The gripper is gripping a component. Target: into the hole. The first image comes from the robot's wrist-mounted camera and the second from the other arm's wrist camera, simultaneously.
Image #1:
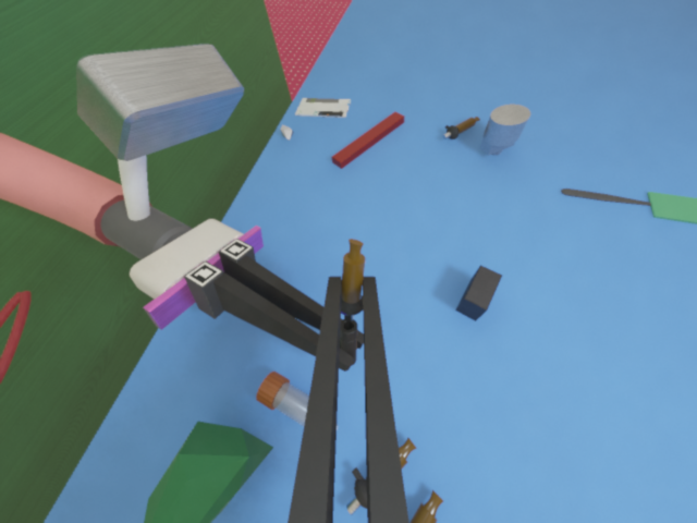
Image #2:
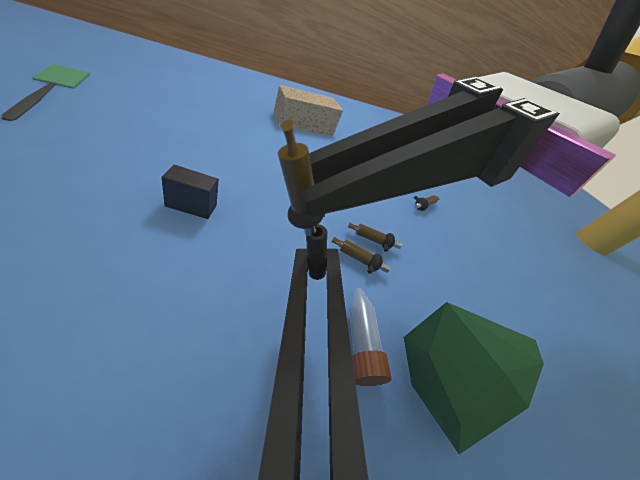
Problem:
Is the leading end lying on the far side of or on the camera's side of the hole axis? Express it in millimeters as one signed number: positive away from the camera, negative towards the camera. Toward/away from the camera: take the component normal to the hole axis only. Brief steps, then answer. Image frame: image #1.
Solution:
Image #1: leading end at x=348, y=317, hole at x=348, y=325
Image #2: leading end at x=309, y=231, hole at x=316, y=231
Let g be the gap along the axis, d the offset away from image #1's camera, and s the offset to the right in image #1
s ≈ 0.2 mm
In image #1 it looks 4.1 mm out along the axis: 0.56 g + 0.83 d = 4.1
In image #2 it looks 0.1 mm out along the axis: 0.64 g - 0.35 d + 0.68 s = 0.1
Solving: g = 1.9 mm, d = 3.6 mm
So: +3.6
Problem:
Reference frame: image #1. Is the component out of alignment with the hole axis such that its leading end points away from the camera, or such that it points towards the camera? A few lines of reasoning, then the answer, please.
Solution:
If it were straight, the component would be seen about 36° from end-on
It's seen about 41° from end-on
Its tail end leans 41 - 36 = 5° away from the camera, so its leading end points towards the camera
So: Towards
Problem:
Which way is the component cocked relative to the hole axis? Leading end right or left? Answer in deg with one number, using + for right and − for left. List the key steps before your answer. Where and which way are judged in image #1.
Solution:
Leading end at x=348, y=317
50 mm back along its center line: x=355, y=246
If it were straight, that would be at x=349, y=252
The difference has a component of 6.4 px right
At about 2.16 px/mm, that's 6.4 / 2.16 = 3.0 mm
Its tail end leans asin(3.0 / 50) = 3° that way, so its leading end points left
So: -3
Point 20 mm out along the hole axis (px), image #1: x=348, y=302
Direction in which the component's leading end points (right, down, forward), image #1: [-0.06, 0.82, 0.58]
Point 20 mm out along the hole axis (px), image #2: x=315, y=201
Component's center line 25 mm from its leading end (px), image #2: x=301, y=191
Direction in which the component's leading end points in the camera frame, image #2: [0.10, 0.66, 0.75]
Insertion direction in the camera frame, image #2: [0.00, 0.65, 0.76]
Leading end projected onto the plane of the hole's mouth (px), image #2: x=309, y=234
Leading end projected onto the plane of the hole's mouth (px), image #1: x=348, y=320
